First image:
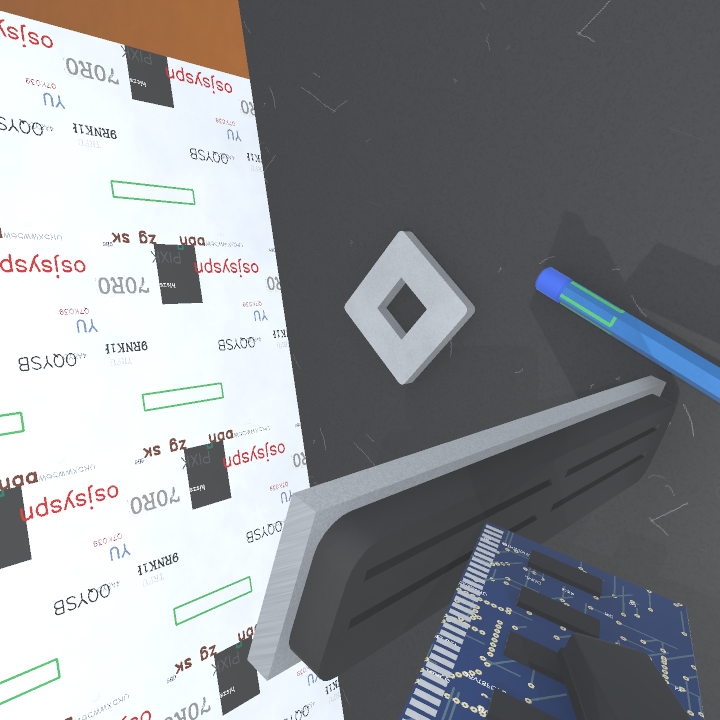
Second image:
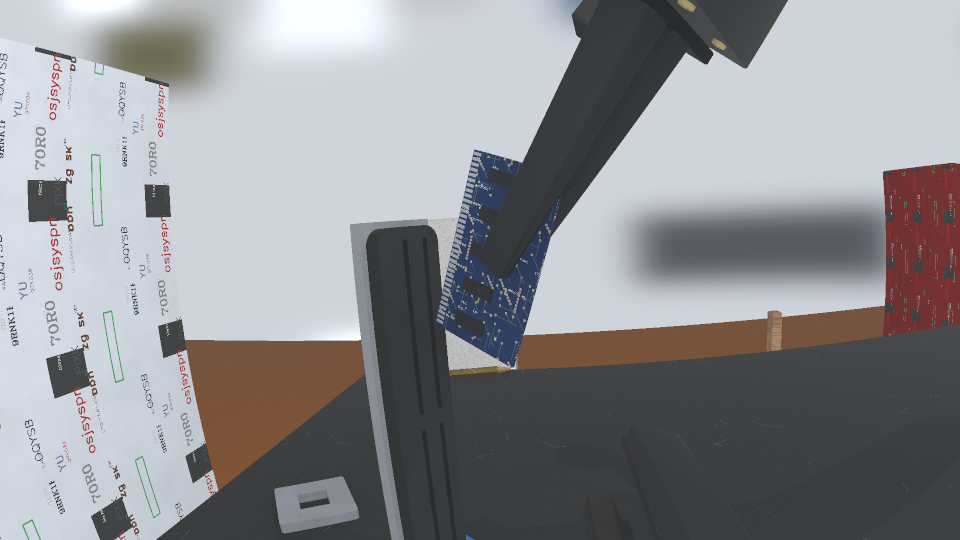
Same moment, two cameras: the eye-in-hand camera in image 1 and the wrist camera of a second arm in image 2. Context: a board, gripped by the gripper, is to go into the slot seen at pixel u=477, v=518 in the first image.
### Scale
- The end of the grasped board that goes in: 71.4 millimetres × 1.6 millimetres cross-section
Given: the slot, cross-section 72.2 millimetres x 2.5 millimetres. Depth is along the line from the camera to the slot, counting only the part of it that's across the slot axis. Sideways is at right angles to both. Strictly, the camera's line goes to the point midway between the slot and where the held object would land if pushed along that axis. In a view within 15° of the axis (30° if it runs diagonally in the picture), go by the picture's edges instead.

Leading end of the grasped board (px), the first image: [443, 618]
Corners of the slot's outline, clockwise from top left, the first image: [369, 569], [554, 476], [551, 484], [365, 580]
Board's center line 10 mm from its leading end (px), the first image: [504, 647]
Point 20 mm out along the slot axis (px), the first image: [561, 576]
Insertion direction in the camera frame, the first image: [-0.71, -0.42, 0.57]
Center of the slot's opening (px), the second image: [431, 325]
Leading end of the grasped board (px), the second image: [454, 239]
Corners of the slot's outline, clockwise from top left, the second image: [422, 239], [426, 238], [441, 405], [437, 406]
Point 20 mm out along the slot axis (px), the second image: [468, 329]
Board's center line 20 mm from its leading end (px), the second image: [494, 257]
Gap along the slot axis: 14.8 mm
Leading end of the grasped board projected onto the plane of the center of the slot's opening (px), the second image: [428, 241]
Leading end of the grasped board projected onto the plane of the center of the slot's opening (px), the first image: [374, 563]
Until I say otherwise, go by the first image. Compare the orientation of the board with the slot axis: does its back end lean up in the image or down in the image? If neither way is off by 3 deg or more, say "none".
Up
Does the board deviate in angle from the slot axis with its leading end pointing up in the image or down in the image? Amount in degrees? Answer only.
12 deg down
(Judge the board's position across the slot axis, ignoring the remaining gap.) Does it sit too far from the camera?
No.
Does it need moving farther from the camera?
Yes.
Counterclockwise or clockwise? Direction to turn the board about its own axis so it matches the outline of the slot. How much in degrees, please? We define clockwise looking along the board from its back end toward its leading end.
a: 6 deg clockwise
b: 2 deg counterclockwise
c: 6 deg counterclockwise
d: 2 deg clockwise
b
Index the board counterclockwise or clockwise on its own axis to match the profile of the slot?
Counterclockwise
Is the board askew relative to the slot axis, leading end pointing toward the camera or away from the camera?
Toward
